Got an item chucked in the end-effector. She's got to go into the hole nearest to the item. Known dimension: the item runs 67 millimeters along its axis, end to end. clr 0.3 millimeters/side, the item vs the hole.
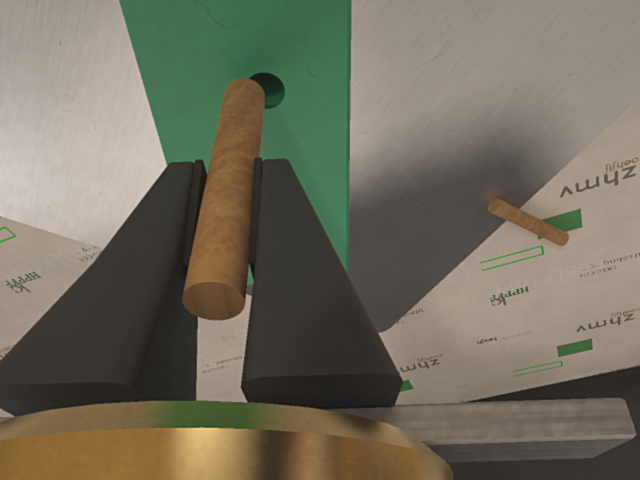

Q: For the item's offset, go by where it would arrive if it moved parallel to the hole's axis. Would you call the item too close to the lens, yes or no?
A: Yes
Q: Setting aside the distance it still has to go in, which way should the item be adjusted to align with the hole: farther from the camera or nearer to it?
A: Farther
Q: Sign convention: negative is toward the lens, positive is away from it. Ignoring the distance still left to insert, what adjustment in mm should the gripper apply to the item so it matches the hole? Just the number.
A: 1
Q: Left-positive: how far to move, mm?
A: -5 mm
